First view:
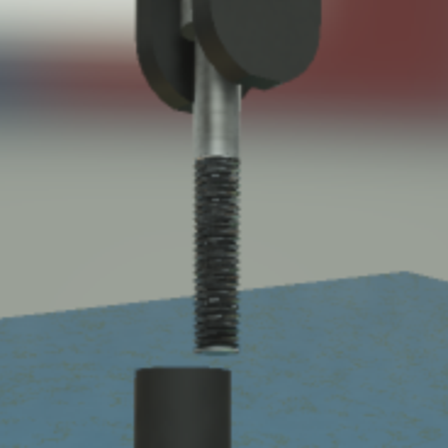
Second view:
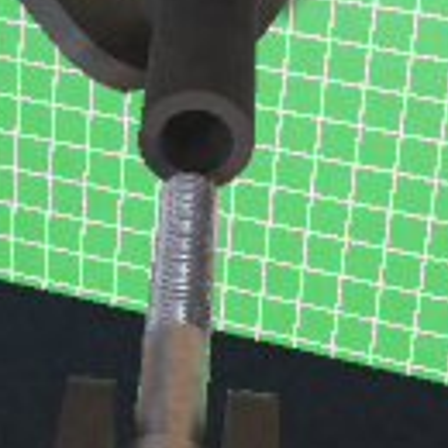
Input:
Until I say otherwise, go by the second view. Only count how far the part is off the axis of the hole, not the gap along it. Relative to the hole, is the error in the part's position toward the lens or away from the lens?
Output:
Away from the lens
